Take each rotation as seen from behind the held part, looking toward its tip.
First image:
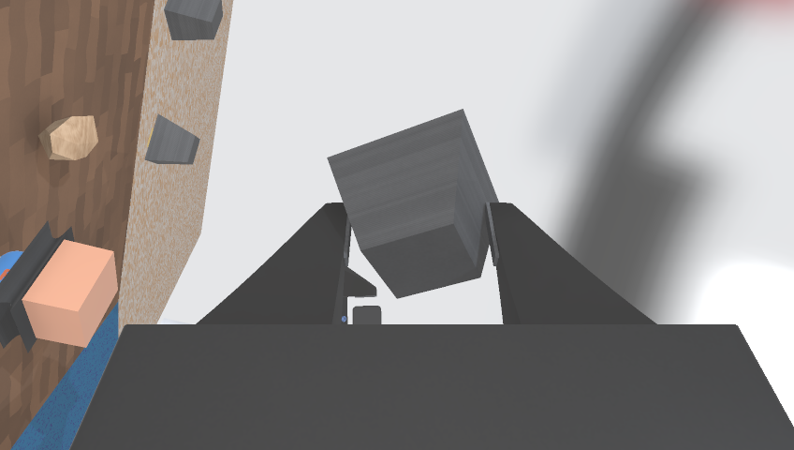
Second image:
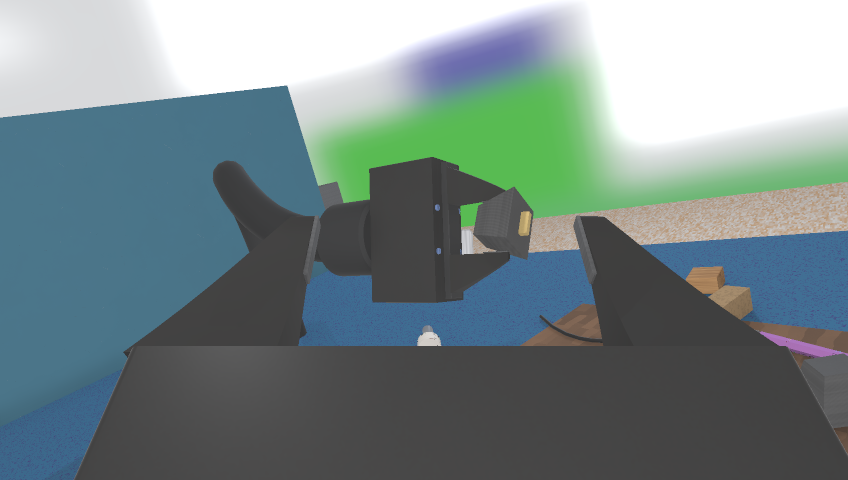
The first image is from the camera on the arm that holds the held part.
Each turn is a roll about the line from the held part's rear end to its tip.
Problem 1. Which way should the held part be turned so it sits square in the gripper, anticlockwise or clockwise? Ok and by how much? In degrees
23 degrees clockwise
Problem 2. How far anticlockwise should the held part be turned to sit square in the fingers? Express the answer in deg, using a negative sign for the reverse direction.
-23
